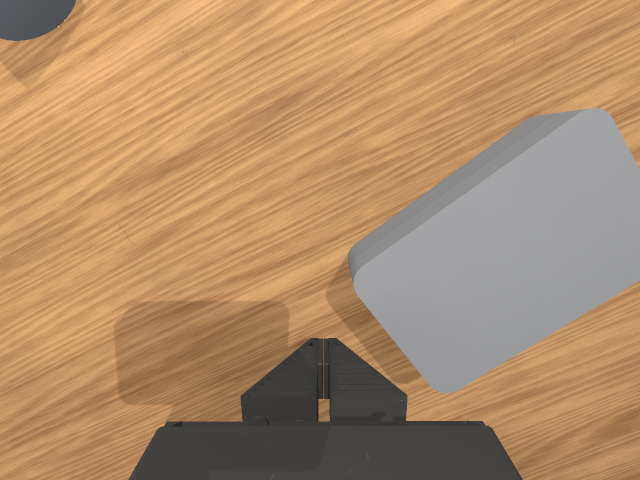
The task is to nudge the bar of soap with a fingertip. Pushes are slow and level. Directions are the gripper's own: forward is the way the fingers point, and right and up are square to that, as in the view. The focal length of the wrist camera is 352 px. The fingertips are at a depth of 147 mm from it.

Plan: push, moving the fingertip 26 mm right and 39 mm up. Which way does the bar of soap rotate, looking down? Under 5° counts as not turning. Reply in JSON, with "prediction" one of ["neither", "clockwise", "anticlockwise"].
{"prediction": "clockwise"}
